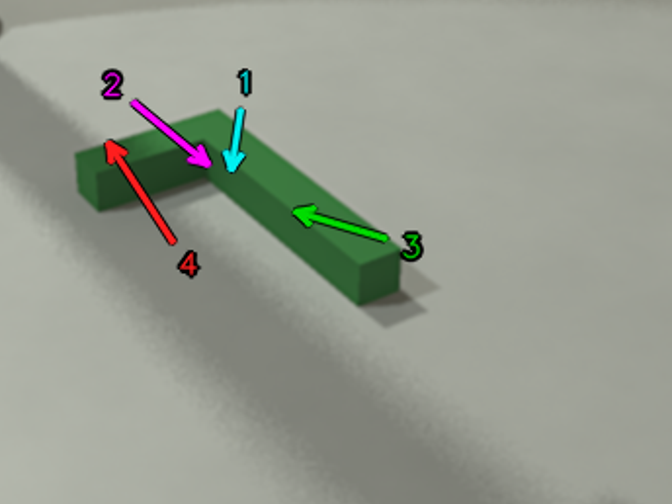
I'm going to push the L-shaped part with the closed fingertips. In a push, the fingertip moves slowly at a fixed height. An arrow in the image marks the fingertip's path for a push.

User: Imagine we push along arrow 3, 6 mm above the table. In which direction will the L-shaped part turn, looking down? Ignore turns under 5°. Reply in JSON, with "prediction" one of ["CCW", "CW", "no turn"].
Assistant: {"prediction": "CW"}
